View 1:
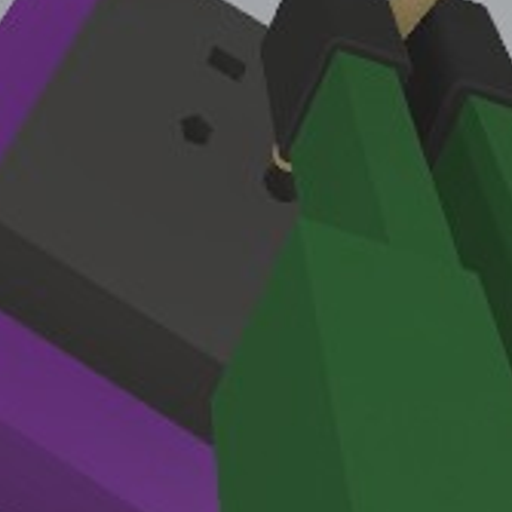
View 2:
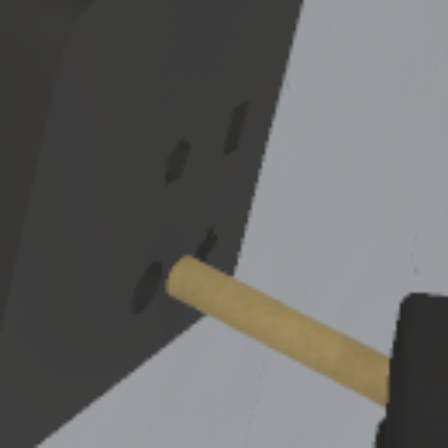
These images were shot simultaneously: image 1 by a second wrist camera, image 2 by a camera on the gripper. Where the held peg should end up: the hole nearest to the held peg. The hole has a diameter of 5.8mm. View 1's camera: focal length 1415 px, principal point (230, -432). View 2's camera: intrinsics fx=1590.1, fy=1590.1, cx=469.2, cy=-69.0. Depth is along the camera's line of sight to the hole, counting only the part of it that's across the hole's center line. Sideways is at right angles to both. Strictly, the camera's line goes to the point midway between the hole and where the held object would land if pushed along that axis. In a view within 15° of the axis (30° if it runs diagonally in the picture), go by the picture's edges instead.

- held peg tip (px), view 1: (287, 155)
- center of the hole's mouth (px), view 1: (282, 183)
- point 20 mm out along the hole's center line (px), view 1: (341, 104)
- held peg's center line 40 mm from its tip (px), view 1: (390, 26)
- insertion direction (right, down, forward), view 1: [-0.38, 0.77, 0.52]
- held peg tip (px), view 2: (180, 275)
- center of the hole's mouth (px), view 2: (147, 287)
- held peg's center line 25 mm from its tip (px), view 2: (376, 376)
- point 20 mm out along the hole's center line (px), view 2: (319, 359)
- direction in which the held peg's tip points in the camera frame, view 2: [-0.85, -0.31, 0.43]
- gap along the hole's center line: 2.1 mm
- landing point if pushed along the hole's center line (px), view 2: (163, 268)
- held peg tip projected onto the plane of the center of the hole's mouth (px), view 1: (281, 163)

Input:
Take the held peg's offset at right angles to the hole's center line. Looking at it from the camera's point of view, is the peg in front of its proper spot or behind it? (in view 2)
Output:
behind

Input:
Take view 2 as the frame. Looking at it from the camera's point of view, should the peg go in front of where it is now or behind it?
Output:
front

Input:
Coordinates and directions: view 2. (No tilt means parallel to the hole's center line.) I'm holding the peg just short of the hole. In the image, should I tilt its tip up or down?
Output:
Down

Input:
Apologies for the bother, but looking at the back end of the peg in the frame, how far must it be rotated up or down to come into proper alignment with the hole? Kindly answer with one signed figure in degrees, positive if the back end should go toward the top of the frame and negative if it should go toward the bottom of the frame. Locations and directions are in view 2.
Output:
+4°

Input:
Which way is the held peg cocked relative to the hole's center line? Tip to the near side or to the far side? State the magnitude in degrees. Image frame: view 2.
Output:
far side, 10 degrees

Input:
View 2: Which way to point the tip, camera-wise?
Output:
Toward the camera.

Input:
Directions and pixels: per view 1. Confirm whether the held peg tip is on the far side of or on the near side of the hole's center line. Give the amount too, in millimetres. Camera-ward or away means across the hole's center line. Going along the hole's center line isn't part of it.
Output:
far side, 2.6 mm

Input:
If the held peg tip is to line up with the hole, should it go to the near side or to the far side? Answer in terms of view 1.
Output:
near side
